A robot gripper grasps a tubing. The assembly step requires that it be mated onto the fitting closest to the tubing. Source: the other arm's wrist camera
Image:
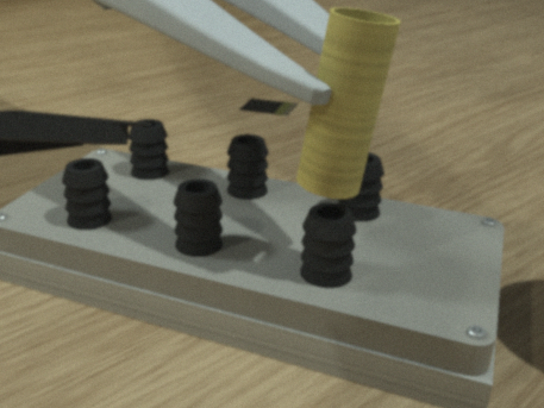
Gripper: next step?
Swing the tubing's top 7.8° left, pivoting on its leading end. Shift the tubing 1.6 mm right and 1.5 mm toward the camera. Then slide it straight on.

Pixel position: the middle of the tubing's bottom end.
(327, 184)

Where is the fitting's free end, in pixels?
(330, 212)

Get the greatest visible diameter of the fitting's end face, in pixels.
43 px

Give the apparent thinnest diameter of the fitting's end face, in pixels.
20 px

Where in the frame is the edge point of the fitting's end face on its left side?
(309, 211)

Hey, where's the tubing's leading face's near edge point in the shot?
(326, 198)

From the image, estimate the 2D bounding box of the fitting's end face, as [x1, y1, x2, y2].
[309, 202, 351, 223]

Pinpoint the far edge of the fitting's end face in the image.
(330, 203)

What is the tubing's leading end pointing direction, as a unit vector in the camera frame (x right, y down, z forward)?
[-0.13, 0.90, 0.41]

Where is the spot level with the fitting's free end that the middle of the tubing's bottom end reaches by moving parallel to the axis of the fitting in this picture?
(325, 210)
